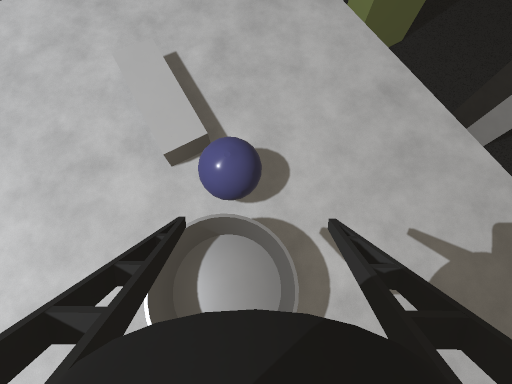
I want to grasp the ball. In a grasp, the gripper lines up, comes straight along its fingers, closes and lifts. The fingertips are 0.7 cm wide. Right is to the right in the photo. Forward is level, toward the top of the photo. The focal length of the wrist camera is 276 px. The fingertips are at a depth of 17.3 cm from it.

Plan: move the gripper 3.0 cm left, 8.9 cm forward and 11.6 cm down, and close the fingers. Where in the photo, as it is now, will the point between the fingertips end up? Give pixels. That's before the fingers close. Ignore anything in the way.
[229, 168]

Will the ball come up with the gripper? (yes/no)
yes
